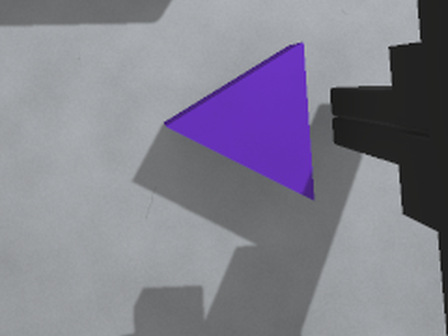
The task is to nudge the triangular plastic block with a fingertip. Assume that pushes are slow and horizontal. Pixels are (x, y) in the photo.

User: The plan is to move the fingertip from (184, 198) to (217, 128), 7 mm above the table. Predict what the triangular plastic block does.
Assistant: It slides, and turns clockwise by about 30° (seen from above).
